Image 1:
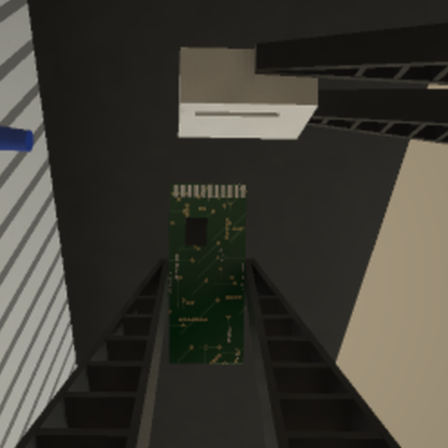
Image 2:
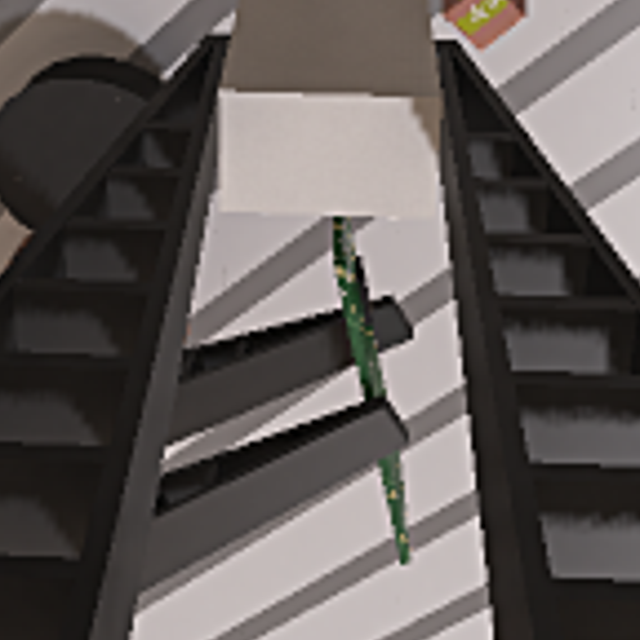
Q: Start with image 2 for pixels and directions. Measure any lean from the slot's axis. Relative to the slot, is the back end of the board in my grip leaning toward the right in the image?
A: Yes

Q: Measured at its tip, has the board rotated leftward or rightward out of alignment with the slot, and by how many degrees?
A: Leftward, 13°

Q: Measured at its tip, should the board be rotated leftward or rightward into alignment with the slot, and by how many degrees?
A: Rightward, 13°

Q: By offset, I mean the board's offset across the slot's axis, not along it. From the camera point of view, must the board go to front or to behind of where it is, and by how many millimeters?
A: To front, 7.8 mm

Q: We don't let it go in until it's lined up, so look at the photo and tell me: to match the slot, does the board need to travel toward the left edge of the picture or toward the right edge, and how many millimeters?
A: Toward the left edge, 7.6 mm

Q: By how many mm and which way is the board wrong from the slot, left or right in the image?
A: 7.6 mm right

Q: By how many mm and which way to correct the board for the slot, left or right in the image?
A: 7.6 mm left
